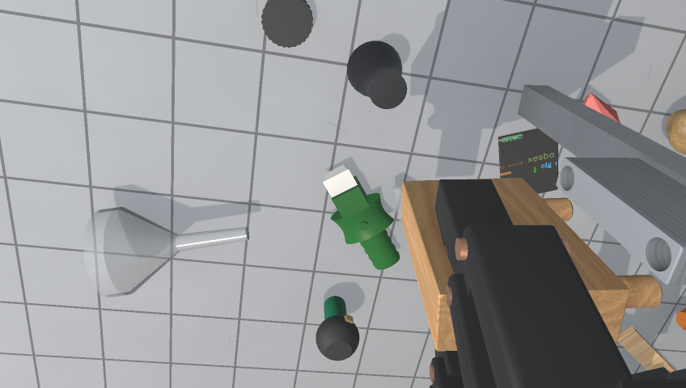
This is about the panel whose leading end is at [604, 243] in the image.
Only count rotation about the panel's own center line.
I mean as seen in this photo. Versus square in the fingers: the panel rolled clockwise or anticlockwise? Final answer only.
Anticlockwise

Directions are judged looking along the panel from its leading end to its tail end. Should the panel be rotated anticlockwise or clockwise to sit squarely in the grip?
Anticlockwise

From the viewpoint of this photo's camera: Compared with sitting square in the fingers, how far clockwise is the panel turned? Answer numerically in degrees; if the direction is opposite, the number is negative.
-15

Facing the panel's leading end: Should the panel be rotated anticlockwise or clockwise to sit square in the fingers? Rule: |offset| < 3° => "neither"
Anticlockwise
